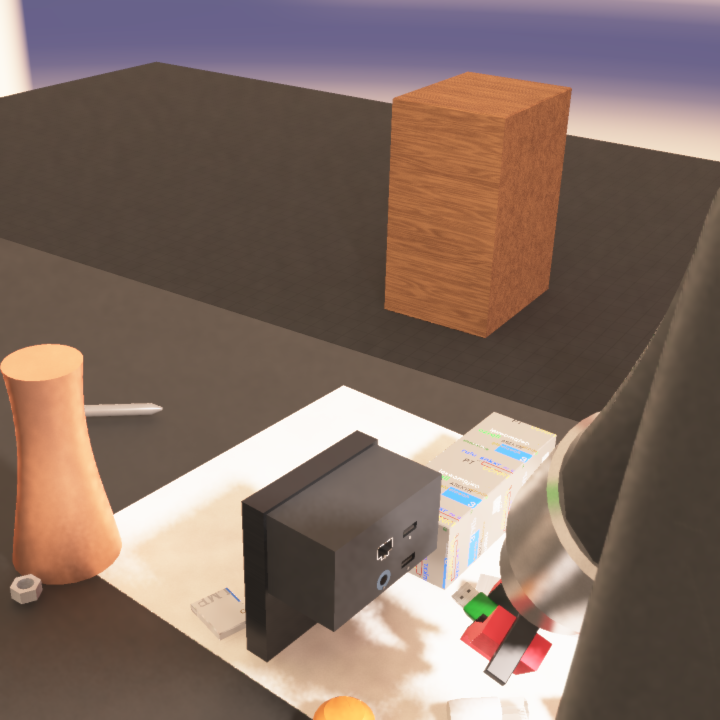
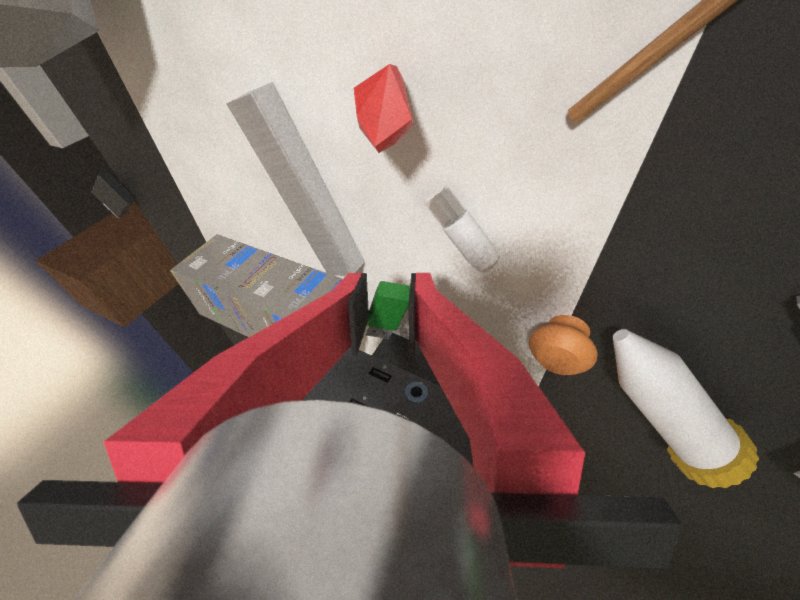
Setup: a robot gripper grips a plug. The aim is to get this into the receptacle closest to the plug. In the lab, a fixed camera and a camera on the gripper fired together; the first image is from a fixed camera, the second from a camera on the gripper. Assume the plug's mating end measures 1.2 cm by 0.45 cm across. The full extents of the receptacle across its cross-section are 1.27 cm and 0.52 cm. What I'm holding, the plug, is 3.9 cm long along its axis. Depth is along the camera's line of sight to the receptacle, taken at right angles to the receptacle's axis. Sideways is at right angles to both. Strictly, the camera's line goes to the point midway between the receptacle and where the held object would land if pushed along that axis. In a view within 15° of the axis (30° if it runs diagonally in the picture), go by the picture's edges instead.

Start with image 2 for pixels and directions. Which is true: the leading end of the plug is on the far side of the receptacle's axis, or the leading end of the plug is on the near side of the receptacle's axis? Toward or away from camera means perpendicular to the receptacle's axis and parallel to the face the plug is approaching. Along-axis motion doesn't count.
Far side
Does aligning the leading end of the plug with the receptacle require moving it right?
No
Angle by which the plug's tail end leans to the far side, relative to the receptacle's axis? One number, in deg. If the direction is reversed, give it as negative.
-12
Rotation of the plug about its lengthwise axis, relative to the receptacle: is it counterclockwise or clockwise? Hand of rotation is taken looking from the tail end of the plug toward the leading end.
Counterclockwise
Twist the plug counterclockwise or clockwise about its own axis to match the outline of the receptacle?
Clockwise
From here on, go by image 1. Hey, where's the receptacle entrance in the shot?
[408, 560]
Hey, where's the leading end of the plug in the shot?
[460, 590]
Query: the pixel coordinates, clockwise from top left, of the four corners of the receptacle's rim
[401, 562], [415, 551], [414, 558], [401, 569]
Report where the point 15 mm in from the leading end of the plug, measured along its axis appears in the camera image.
[477, 606]
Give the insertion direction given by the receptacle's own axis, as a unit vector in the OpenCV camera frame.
[-0.77, -0.31, 0.55]
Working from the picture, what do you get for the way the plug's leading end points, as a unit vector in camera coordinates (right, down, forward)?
[-0.54, -0.39, 0.75]
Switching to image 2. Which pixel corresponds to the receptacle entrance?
[380, 374]
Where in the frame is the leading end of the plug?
[377, 333]
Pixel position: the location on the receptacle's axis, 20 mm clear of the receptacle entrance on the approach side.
[377, 354]
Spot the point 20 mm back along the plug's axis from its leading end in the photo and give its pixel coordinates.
[385, 313]
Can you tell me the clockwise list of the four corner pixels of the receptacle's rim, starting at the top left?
[372, 366], [392, 375], [387, 383], [367, 373]
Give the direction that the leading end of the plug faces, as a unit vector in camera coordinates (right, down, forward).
[-0.23, 0.51, 0.83]
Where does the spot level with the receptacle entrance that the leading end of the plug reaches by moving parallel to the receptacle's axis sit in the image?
[382, 371]
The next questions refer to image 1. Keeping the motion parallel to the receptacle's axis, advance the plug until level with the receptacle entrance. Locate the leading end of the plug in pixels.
[408, 563]
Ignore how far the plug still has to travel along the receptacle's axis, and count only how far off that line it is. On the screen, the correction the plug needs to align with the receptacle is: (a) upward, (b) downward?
(a) upward
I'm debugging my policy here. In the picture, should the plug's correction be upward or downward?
Upward
